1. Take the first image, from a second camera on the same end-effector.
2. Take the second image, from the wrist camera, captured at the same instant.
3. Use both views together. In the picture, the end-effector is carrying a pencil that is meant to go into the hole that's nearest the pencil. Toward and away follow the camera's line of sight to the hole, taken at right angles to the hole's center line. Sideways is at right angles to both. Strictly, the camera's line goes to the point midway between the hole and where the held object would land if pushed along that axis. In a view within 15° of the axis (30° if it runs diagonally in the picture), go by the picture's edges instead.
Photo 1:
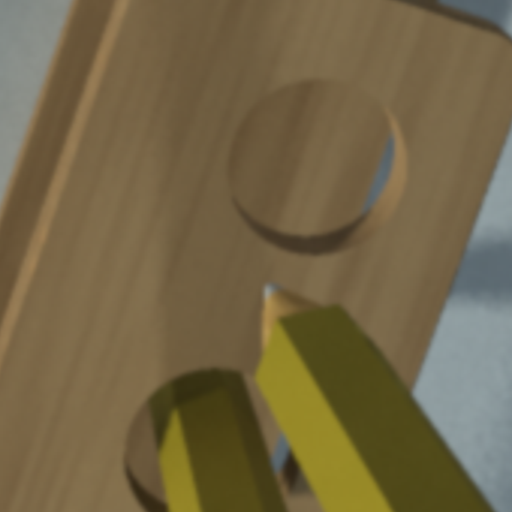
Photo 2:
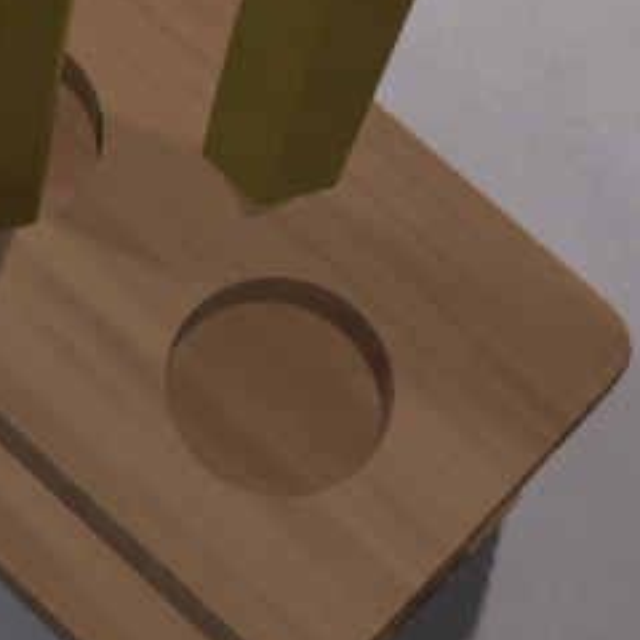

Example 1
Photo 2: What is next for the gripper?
Swing the pencil's rear end 4 degrees to the far side, pivoting on its leading end. Shift the pencil 7 mm right and 7 mm to the near side. Then slide it straight in.
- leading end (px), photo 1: (271, 289)
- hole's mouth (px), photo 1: (317, 167)
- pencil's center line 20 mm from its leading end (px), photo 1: (322, 372)
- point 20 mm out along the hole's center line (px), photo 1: (354, 231)
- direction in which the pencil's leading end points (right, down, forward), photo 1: [-0.14, -0.11, 0.98]
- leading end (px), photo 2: (250, 212)
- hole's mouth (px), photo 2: (279, 385)
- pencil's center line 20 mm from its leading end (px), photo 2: (279, 125)
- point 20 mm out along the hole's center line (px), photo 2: (317, 302)
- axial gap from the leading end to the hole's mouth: 14 mm
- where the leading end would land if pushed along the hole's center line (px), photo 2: (227, 276)
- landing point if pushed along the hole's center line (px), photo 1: (251, 239)

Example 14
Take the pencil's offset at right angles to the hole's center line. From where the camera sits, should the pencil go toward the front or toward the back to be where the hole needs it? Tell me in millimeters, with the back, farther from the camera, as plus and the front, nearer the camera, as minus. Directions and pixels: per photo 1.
-4 mm
